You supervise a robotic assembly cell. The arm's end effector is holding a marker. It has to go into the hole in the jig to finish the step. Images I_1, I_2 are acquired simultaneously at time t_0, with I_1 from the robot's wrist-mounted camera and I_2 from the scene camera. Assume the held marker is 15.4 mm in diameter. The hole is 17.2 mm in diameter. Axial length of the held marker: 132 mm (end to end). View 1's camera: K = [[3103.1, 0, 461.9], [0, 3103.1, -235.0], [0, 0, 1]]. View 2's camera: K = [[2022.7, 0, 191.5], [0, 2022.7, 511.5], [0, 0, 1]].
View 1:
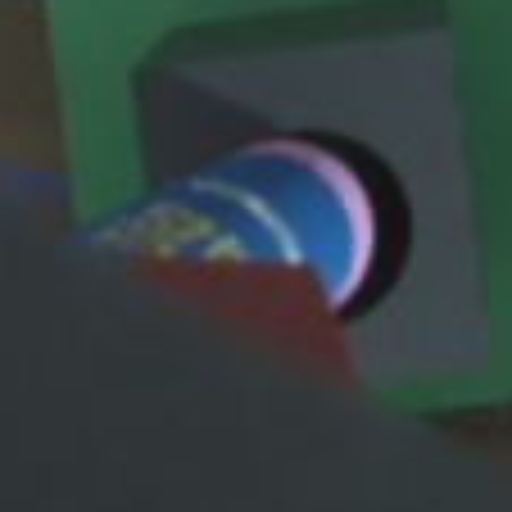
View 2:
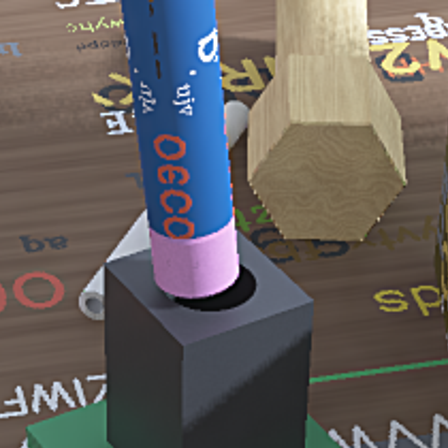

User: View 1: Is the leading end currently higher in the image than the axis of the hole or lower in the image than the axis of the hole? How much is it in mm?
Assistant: higher, 0.2 mm
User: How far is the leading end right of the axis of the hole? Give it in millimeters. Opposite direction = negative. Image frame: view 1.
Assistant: -2.4
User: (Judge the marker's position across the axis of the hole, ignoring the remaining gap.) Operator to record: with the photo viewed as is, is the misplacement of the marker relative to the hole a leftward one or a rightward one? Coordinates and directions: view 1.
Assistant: Leftward
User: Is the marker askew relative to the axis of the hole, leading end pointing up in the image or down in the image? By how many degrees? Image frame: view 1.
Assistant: down, 4°
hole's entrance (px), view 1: x=312, y=229
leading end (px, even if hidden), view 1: x=283, y=230
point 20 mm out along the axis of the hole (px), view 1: x=302, y=269
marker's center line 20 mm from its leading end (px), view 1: x=249, y=254
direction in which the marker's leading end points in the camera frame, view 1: [0.08, 0.06, 1.00]
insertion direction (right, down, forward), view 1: [-0.01, -0.01, 1.00]
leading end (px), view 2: x=197, y=277
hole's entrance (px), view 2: x=209, y=283
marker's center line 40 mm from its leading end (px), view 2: x=175, y=80
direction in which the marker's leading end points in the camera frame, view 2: [0.09, 0.76, 0.64]
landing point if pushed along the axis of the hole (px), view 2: x=197, y=286
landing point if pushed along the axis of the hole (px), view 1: x=284, y=227
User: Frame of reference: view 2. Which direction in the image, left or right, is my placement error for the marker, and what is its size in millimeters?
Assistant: Left, 2.3 mm
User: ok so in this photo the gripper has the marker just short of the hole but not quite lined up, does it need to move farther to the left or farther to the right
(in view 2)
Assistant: farther to the right
